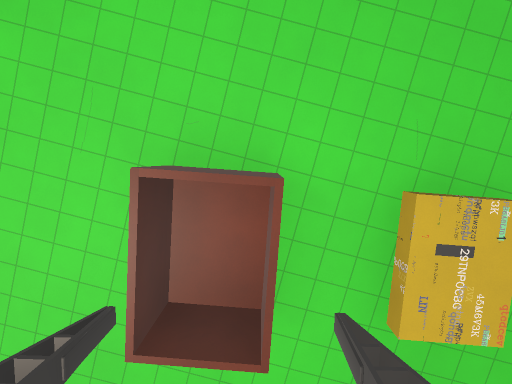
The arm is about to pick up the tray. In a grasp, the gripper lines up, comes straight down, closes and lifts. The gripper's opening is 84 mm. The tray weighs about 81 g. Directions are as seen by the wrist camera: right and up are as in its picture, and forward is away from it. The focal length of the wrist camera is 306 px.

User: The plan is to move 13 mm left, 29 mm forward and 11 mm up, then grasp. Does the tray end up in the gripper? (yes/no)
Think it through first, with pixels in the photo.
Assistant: Open fingertips: [116, 269] and [291, 273]
Their height above the table: 56 mm
Way in: clear.
The fingers overlap it by 3 mm from their tips.
Width at the pads: 70 mm
Once gripped, the pads press on it head-on.
Weight: about 81 g
Center of mass: [213, 251], 6 mm horizontally from the middle of where it's gripped
The pads can hold that.
Answer: yes

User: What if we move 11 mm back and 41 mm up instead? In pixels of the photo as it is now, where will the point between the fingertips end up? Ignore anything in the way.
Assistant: [221, 213]

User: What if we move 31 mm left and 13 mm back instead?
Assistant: [130, 334]

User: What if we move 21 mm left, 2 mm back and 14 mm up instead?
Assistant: [167, 284]
